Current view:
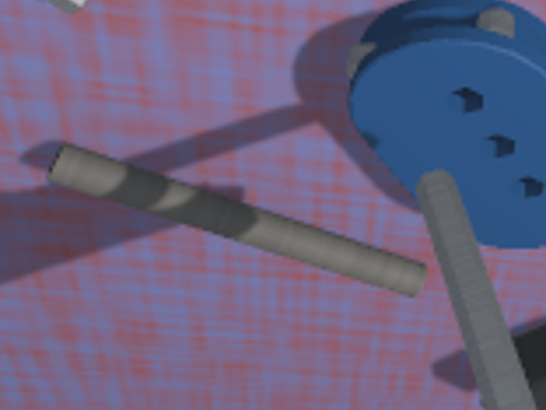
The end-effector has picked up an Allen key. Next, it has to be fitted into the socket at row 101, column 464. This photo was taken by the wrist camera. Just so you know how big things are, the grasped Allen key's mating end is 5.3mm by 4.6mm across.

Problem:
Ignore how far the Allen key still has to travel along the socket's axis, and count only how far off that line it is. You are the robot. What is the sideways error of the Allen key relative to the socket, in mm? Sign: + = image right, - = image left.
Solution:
-2.9 mm
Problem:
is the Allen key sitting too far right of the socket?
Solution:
no
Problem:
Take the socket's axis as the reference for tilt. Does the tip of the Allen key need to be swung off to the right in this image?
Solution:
Yes.
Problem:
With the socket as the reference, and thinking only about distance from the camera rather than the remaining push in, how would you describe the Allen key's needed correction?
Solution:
Closer to the camera
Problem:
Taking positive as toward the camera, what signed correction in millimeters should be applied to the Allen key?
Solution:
+4.4 mm
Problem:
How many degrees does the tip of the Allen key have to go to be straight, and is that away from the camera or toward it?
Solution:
11°, toward the camera
